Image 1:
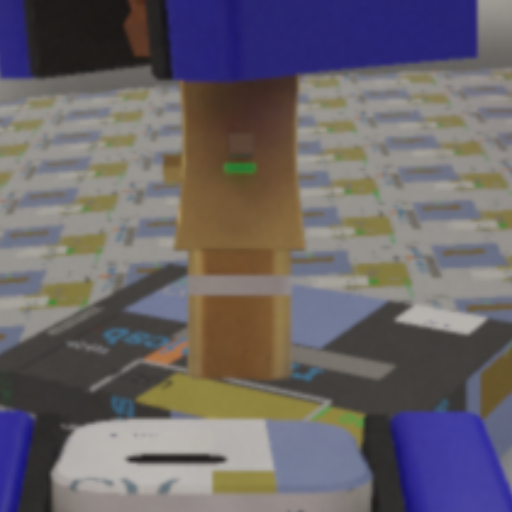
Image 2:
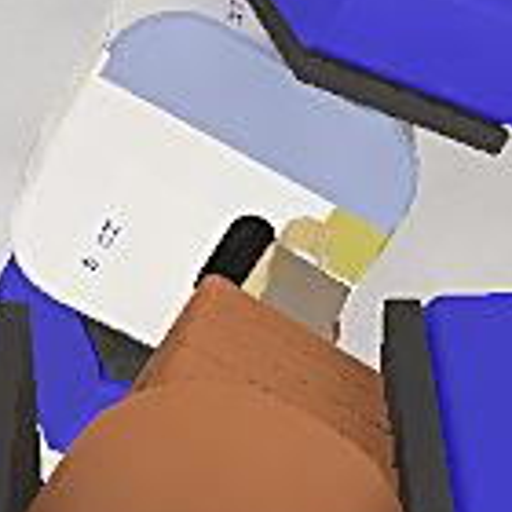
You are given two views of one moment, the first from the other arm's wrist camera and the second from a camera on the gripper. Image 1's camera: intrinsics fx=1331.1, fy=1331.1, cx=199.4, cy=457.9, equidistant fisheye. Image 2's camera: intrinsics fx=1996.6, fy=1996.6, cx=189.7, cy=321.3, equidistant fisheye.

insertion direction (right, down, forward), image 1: [0.00, 0.97, 0.23]
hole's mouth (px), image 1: [176, 459]
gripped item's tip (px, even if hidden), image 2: [289, 263]
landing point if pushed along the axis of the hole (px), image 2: [290, 220]
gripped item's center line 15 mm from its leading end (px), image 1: [239, 201]
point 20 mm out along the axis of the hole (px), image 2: [224, 387]
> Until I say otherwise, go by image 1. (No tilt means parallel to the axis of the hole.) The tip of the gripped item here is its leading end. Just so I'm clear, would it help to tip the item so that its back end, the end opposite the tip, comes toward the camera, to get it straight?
Yes
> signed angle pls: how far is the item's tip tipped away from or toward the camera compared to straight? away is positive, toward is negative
-6°
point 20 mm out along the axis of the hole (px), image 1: [175, 230]
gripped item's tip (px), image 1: [239, 378]
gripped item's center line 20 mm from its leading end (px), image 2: [256, 381]
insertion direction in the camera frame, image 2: [0.06, -0.47, 0.88]
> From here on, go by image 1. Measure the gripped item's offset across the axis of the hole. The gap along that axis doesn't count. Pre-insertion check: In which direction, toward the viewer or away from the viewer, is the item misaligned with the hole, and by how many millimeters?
Toward the viewer, 2 mm
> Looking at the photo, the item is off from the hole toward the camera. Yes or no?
Yes
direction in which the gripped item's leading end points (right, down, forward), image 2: [0.15, -0.42, 0.89]
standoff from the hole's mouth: 0.008 m
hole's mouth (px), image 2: [235, 262]
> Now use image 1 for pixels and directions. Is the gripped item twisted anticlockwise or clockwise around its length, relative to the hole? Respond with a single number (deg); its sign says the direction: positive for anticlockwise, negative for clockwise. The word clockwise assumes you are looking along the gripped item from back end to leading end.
0
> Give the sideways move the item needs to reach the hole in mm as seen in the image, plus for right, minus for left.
-5 mm
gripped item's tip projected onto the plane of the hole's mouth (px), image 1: [238, 464]
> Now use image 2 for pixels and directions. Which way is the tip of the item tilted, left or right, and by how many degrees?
Right, 6 degrees
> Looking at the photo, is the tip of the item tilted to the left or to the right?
To the right.
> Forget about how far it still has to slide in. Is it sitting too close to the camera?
Yes
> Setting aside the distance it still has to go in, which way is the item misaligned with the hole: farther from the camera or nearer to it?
Nearer
